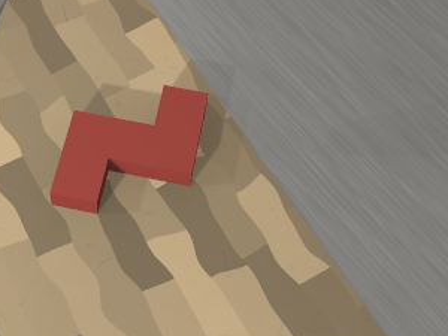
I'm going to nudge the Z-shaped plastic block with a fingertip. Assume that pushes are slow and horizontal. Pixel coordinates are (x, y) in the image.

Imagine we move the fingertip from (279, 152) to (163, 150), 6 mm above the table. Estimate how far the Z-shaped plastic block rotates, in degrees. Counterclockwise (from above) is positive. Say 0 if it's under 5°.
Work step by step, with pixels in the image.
In the image, it goes mostly left.
The center of mass is at (131, 147).
The push's line passes through the center of mass.
Pushing left, through the center of mass, slides it with almost no turn.
Answer: 0
